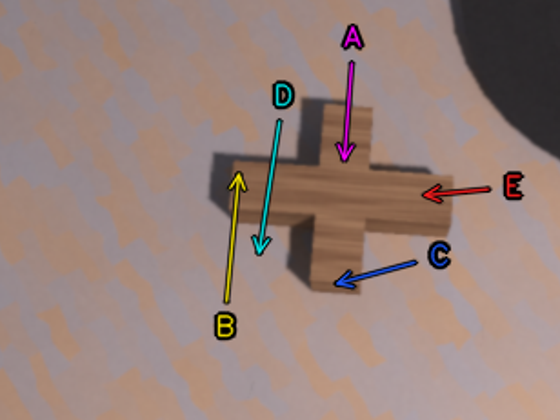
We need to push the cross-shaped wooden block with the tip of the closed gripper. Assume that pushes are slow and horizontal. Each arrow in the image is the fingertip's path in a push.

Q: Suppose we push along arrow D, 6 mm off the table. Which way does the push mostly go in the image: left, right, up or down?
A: down

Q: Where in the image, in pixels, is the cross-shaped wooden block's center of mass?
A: (342, 200)

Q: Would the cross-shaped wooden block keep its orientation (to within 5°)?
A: No
